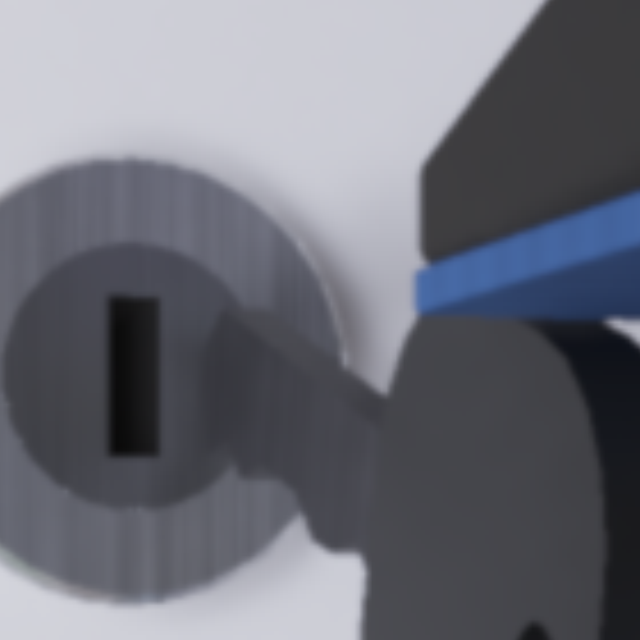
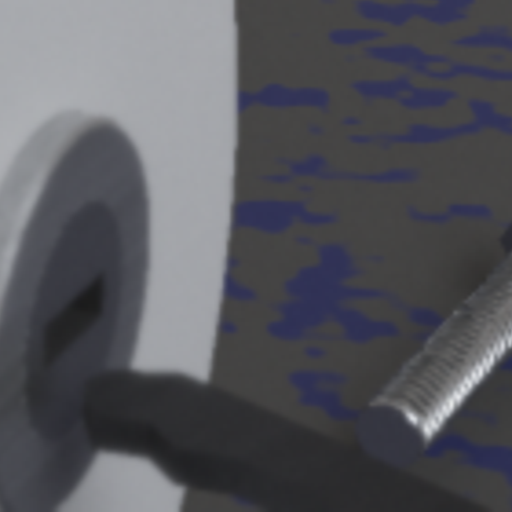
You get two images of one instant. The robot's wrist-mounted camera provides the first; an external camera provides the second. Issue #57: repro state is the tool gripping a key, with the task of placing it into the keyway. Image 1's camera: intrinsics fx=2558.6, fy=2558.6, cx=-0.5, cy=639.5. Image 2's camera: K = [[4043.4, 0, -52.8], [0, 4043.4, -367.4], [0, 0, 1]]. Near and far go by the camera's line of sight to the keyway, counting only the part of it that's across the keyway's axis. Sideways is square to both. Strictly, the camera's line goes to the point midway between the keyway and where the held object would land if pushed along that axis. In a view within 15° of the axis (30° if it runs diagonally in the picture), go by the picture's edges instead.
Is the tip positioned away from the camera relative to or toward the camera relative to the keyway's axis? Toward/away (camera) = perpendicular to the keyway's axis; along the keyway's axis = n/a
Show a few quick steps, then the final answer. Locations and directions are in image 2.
Image 2: tip at [97, 393], keyway at [73, 320]
Image 1: tip at [222, 370], keyway at [133, 376]
Let g be the gap along the axis, d the offset away from image 2's camera, and s the offset downward in image 2
s ≈ 3.6 mm
In image 2 it looks 2.2 mm out along the axis: 0.93 g + 0.36 d = 2.2
In image 1 it looks 4.1 mm out along the axis: 0.26 g + 0.79 d + 0.56 s = 4.1
Solving: g = 1.5 mm, d = 2.1 mm
=> Away

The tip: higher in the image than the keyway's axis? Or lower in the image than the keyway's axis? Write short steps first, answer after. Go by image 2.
Tip at [97, 393], keyway at [73, 320]
Gap along the axis ≈ 1.5 mm
Pushed straight in, it lands at [72, 387]
Its miss has a component of 65.7 px down in the image
Scale that way ≈ 18.09 px/mm
Offset = 65.7 / 18.09 = 3.6 mm
=> Lower

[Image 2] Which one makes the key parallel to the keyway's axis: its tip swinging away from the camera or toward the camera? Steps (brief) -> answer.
If it were straight, the key would be seen about 70° from end-on
It's seen about 53° from end-on
Its back end leans 70 - 53 = 17° toward the camera, so its tip points away from the camera
=> Toward

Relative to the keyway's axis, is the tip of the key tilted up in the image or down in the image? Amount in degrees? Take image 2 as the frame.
Up, 9 deg
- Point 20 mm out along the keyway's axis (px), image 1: [243, 322]
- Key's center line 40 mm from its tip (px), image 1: [507, 619]
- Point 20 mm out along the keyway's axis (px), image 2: [412, 396]
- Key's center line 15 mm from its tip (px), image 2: [301, 487]
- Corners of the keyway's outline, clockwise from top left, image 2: [43, 325], [103, 269], [101, 314], [42, 371]
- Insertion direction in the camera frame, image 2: [-0.90, -0.14, 0.41]
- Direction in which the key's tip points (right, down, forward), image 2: [-0.70, -0.21, 0.68]
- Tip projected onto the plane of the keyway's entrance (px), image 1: [214, 374]

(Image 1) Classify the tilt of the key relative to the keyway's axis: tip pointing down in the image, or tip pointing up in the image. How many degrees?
Up, 18 deg
